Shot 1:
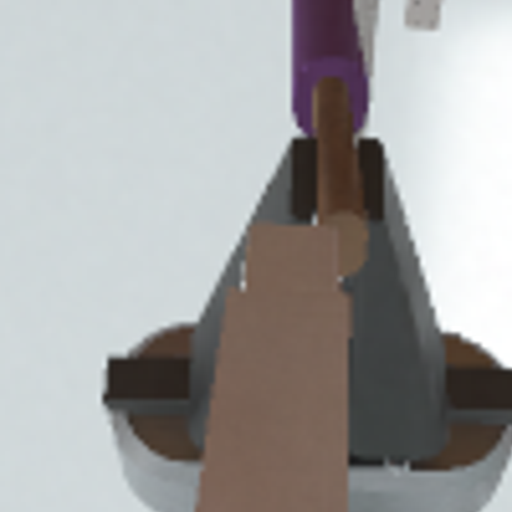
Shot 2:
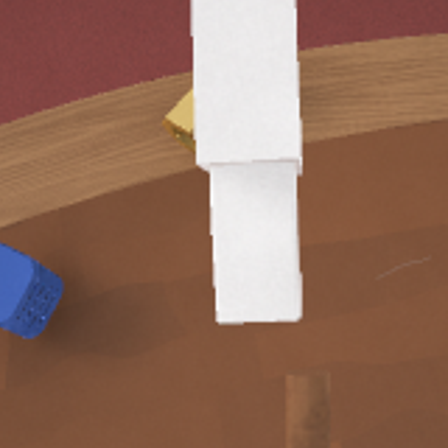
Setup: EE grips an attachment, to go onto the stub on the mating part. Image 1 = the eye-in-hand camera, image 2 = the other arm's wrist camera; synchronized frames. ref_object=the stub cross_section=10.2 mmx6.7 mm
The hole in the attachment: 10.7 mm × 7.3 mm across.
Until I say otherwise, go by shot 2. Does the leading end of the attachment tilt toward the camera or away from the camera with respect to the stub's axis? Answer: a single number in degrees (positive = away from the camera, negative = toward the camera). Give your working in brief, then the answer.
Leading end at (262, 315)
30 mm back along its center line: (253, 119)
If it were straight, that would be at (262, 123)
The difference has a component of 5.1 px toward the camera
At about 1.76 px/mm, that's 5.1 / 1.76 = 2.9 mm
Its tail end leans asin(2.9 / 30) = 6° that way, so its leading end points away from the camera
=> 6
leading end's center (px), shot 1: (293, 272)
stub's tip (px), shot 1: (343, 244)
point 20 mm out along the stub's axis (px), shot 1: (348, 313)
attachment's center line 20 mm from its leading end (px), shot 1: (286, 362)
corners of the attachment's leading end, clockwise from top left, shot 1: (249, 221), (340, 226), (335, 321), (248, 317)
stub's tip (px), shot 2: (308, 372)
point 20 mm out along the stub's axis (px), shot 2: (308, 242)
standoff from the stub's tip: 8.8 mm
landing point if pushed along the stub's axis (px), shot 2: (262, 372)
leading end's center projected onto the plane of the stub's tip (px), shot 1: (293, 244)
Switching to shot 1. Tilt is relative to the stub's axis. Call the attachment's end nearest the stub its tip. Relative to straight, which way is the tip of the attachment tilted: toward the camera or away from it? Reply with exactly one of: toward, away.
toward
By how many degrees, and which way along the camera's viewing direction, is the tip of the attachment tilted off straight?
5° toward the camera
